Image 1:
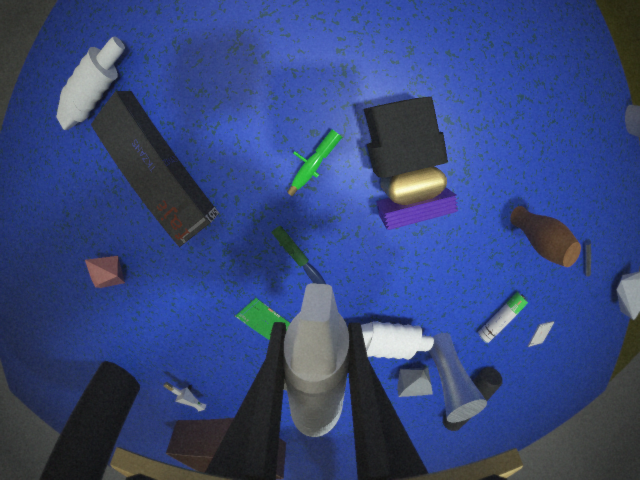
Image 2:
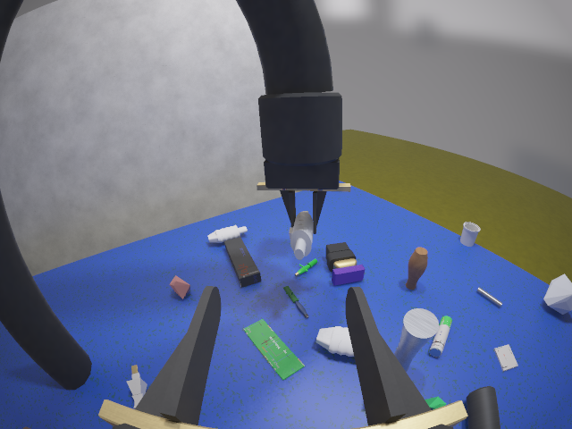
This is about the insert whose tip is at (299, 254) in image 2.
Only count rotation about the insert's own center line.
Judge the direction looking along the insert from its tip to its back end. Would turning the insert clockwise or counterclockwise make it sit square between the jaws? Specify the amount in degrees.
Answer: Clockwise, 6 deg
